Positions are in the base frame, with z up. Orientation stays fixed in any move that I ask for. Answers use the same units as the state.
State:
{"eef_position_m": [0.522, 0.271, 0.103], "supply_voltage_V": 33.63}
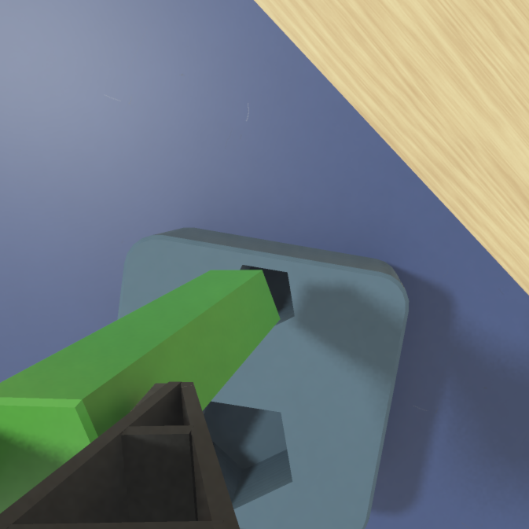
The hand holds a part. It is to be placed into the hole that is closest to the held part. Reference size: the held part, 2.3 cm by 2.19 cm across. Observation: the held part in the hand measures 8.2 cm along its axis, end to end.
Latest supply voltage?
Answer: 33.63 V
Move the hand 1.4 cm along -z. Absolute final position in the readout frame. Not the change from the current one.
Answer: [0.522, 0.271, 0.089]
